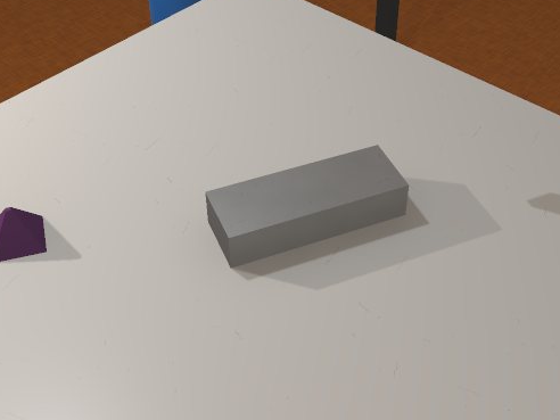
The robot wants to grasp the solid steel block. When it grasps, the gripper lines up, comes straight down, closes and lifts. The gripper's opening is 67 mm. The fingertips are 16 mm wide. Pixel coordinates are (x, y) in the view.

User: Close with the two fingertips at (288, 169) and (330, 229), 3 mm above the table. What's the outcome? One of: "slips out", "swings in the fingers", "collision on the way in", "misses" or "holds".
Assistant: collision on the way in
